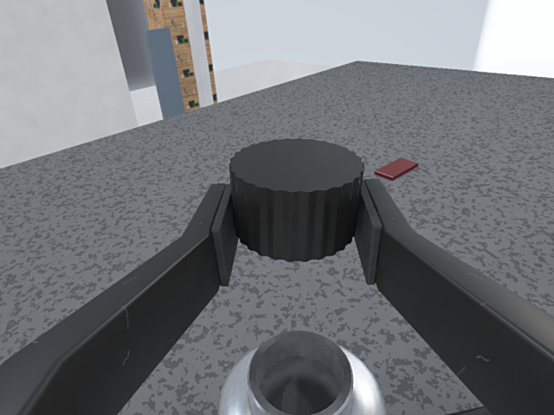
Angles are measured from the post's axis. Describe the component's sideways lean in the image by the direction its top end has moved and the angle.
Right, 3°
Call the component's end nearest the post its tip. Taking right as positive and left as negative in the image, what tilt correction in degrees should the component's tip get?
3°
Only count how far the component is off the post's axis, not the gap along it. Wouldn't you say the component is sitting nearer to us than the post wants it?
No
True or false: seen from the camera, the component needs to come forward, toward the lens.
True
